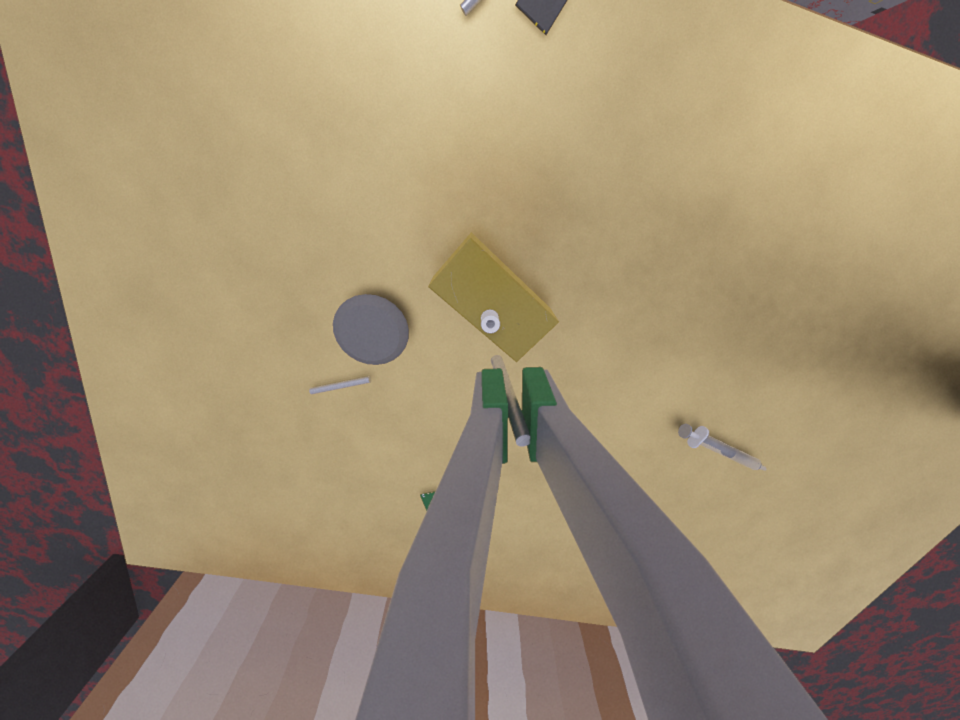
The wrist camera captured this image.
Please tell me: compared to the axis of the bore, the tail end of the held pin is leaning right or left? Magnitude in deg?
Right, 7°
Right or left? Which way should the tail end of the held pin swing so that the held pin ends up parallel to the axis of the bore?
Left
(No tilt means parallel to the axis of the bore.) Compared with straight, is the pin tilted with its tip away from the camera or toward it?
It's tilted with its tip toward the camera.
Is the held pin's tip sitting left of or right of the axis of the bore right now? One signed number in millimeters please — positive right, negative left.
0.9
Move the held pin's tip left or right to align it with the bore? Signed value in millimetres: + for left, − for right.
0.9
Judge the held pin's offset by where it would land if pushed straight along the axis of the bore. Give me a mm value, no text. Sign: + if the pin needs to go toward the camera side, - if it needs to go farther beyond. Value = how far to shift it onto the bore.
-6.1
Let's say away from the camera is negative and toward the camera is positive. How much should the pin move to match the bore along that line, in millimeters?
-6.1 mm
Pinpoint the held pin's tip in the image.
(496, 359)
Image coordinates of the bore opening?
(490, 324)
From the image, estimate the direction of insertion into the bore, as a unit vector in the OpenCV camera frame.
[-0.02, -0.42, 0.91]
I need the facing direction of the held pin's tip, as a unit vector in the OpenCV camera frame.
[-0.16, -0.55, 0.82]
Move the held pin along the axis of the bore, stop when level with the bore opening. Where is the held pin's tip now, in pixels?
(490, 315)
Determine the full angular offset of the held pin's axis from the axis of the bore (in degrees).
12°
